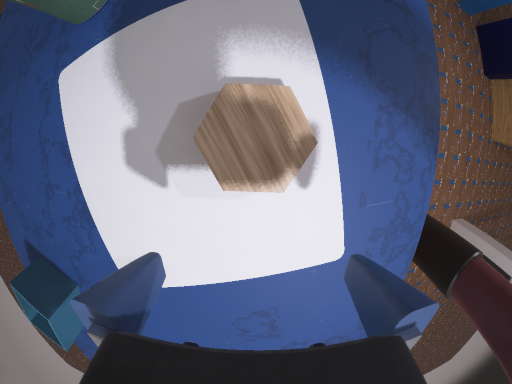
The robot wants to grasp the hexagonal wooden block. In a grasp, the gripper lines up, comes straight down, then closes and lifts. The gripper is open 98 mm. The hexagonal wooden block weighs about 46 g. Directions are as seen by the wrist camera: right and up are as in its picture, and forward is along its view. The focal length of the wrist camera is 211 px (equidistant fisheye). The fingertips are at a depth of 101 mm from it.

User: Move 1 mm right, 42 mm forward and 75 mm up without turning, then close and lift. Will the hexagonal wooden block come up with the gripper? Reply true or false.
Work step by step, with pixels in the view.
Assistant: Open fingertips: [188, 143] and [325, 144]
Their height above the table: 6 mm
Way in: clear.
The fingers overlap it by 11 mm from their tips.
Width at the pads: 81 mm
Once gripped, the pads press on it head-on.
Weight: about 46 g
Center of mass: [255, 138], 3 mm horizontally from the middle of where it's gripped
The pads can hold that.
Answer: true

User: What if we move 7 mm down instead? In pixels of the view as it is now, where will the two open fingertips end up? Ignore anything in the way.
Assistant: [164, 277] and [345, 279]

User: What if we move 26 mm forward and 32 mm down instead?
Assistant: [183, 296] and [326, 297]

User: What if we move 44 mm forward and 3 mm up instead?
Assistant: [187, 242] and [322, 243]

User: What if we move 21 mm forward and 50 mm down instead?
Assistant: [184, 320] and [325, 322]

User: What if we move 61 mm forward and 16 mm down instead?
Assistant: [195, 260] and [315, 261]

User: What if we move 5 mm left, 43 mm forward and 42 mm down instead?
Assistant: [185, 296] and [311, 299]

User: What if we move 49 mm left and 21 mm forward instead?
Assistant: [116, 248] and [255, 259]

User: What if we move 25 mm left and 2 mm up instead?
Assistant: [125, 256] and [301, 266]
